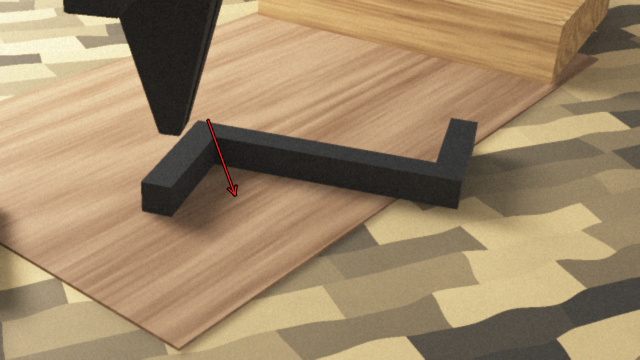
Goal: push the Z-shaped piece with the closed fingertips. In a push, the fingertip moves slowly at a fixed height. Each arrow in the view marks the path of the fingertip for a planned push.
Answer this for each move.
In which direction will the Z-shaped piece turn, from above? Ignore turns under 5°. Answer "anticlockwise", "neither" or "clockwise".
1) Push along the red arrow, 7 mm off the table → anticlockwise
